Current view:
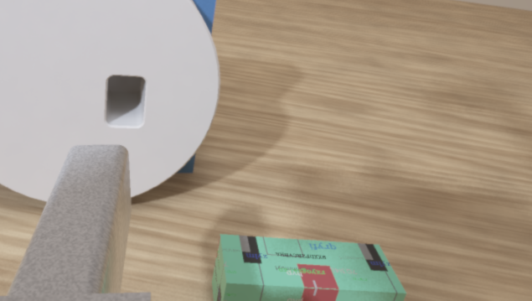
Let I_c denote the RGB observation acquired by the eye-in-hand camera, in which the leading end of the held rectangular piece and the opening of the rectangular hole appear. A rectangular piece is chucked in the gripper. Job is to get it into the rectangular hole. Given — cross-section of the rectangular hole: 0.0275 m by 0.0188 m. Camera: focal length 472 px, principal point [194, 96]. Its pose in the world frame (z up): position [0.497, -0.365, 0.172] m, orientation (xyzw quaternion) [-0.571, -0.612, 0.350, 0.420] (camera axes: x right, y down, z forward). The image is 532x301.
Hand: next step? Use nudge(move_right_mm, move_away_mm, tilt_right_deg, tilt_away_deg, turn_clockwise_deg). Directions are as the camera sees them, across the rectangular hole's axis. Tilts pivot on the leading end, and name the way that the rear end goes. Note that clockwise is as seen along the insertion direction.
nudge(8.7, 14.3, 6, 3, 6)
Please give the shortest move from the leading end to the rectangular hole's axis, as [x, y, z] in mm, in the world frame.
[-1.2, 9.0, -14.1]
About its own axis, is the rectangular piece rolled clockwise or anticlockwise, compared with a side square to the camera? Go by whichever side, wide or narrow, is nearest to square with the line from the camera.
Anticlockwise
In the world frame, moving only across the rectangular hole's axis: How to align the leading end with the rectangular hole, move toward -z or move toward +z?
-z
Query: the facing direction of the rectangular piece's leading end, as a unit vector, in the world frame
[-1.00, -0.03, -0.05]
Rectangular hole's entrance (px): [125, 102]
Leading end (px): [100, 183]
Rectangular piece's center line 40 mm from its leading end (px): [76, 275]
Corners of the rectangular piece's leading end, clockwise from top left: [67, 145], [128, 144], [131, 219], [74, 220]
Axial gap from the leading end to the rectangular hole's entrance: 89.9 mm
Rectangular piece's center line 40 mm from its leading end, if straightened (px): [94, 282]
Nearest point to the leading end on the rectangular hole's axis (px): [127, 219]
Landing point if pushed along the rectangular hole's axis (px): [108, 74]
